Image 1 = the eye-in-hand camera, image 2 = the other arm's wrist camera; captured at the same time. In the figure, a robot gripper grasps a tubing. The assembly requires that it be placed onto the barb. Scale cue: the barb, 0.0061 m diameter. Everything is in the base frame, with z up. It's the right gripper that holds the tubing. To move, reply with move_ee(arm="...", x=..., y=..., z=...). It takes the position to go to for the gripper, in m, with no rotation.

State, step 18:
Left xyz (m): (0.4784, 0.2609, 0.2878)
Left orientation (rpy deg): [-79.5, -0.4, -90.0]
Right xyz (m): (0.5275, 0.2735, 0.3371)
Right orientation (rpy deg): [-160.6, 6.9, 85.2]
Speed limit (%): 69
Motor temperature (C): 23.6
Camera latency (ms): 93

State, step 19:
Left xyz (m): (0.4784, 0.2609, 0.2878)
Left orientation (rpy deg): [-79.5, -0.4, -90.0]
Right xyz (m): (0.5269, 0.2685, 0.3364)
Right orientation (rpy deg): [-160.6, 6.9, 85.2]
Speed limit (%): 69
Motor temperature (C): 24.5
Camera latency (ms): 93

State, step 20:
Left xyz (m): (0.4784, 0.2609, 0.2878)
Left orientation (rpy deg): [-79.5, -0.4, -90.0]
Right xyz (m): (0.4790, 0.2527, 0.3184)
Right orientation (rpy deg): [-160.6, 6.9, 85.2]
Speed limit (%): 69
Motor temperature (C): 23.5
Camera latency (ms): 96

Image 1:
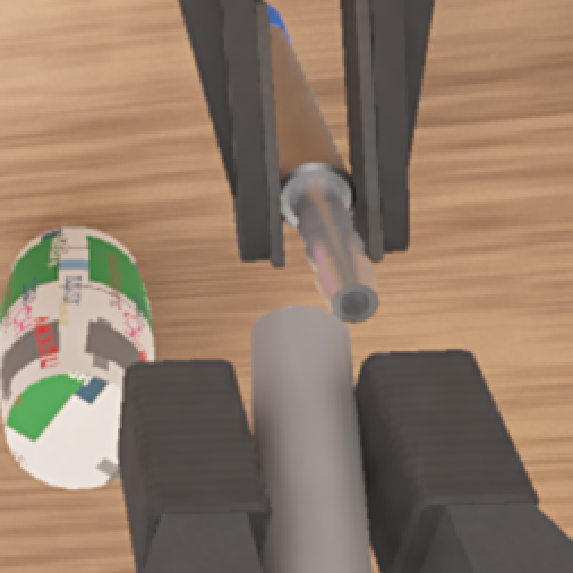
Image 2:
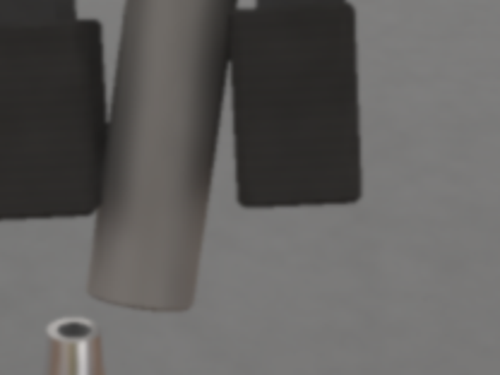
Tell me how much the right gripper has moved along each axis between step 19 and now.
(-0.0479, -0.0158, -0.0180)
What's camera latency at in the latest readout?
96 ms
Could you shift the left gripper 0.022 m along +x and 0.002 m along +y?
move_ee(arm="left", x=0.5004, y=0.2629, z=0.2878)
